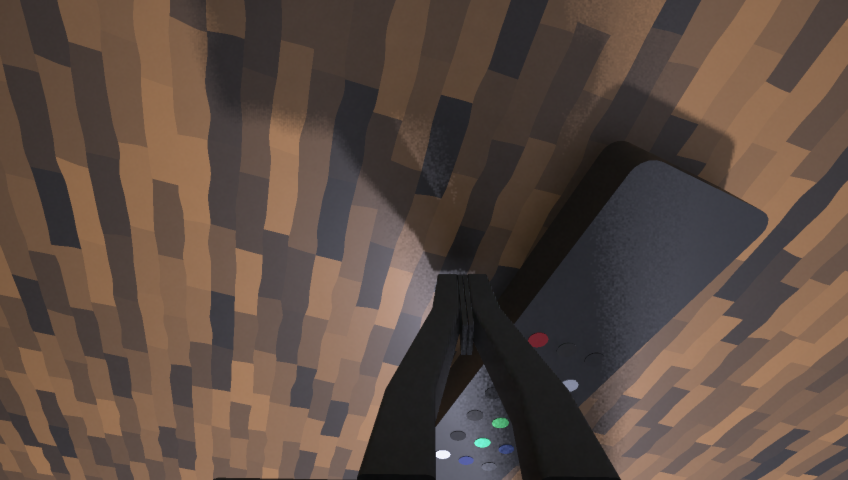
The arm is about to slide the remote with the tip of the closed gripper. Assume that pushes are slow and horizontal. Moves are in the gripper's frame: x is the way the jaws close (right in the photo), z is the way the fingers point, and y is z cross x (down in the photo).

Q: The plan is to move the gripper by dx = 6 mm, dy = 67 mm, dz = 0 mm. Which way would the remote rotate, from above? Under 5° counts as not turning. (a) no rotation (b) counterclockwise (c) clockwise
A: b

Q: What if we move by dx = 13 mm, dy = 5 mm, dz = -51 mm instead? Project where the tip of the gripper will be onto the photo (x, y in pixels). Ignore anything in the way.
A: (530, 437)
